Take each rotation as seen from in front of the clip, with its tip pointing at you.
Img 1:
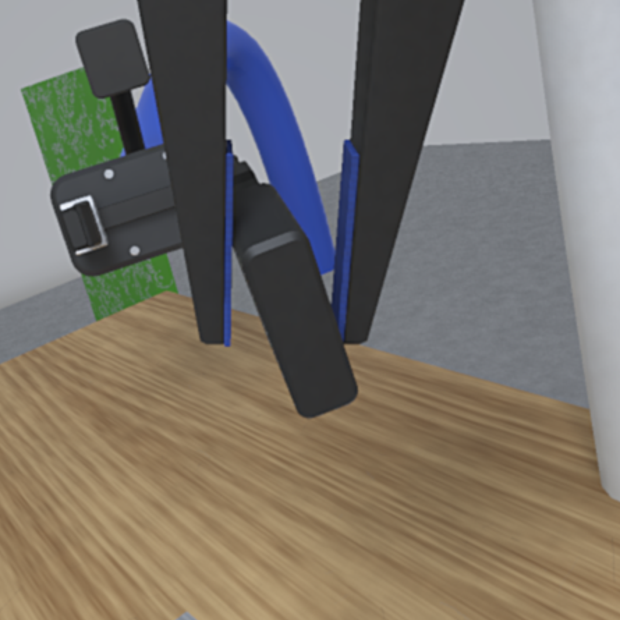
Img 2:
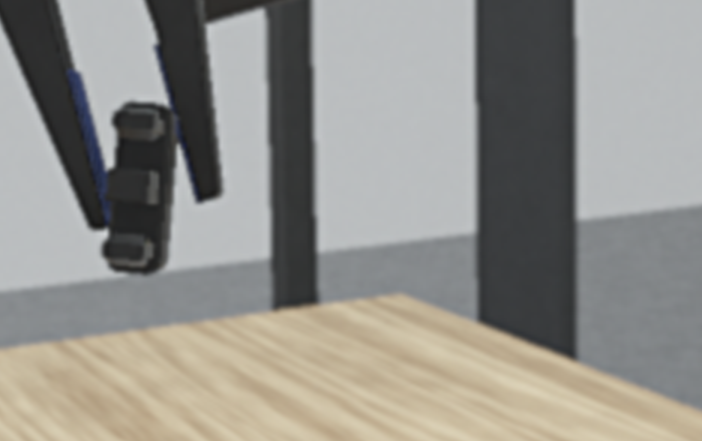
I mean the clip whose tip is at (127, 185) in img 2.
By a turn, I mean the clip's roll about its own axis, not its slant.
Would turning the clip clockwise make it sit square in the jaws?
No

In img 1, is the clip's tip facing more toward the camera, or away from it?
Away

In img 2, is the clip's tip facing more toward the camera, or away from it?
Toward

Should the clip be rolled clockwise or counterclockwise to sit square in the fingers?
Counterclockwise
